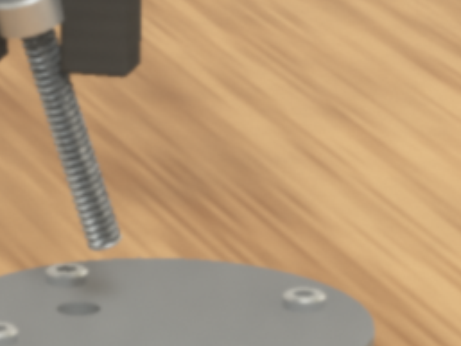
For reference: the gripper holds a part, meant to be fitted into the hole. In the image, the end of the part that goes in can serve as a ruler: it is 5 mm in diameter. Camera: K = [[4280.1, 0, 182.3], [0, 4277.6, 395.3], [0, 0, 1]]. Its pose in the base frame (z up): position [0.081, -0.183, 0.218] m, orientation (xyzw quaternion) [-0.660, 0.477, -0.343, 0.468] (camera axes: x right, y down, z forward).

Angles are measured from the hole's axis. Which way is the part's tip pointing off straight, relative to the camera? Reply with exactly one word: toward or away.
away

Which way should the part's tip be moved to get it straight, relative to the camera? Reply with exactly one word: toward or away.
toward

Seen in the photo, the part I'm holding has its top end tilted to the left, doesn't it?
Yes

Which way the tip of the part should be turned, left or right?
It should be turned to the left.

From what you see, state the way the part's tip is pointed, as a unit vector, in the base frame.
[0.20, -0.23, -0.95]

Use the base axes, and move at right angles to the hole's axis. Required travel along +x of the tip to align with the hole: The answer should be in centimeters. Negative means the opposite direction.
-0.2

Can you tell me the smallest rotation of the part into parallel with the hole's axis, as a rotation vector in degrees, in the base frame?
[14, 12, 0]

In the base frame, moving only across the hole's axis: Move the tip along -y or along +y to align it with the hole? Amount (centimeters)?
+y, 0.3 cm
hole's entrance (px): (78, 308)
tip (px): (105, 242)
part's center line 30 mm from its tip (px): (40, 43)
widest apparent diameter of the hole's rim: 44 px
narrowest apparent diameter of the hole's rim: 14 px
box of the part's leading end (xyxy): [88, 234, 122, 251]
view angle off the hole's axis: 72°
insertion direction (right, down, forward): [-0.01, 0.95, 0.33]
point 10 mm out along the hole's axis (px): (78, 238)
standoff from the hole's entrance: 0.9 cm
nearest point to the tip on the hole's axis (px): (78, 244)
